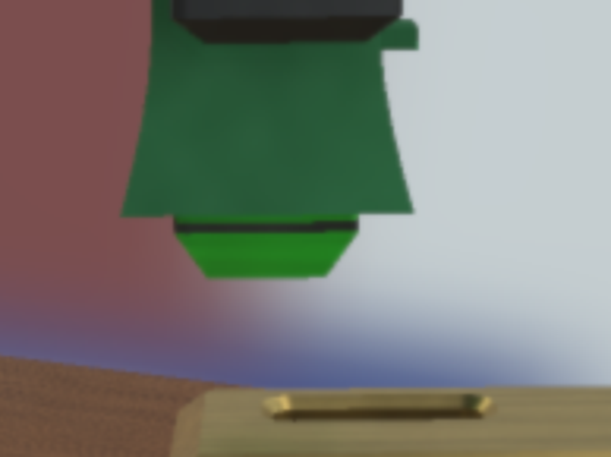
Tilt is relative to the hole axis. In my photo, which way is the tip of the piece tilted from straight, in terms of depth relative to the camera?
Away from the camera
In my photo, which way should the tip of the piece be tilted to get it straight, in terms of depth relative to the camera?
Toward the camera
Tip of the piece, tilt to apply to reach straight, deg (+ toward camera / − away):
5.4°
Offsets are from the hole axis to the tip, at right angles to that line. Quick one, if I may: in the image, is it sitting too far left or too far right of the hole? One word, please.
left
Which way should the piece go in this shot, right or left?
It should go right.
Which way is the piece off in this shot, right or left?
It's off to the left.
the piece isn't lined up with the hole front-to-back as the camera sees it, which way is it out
back, away from the camera
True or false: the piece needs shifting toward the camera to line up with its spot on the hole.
True
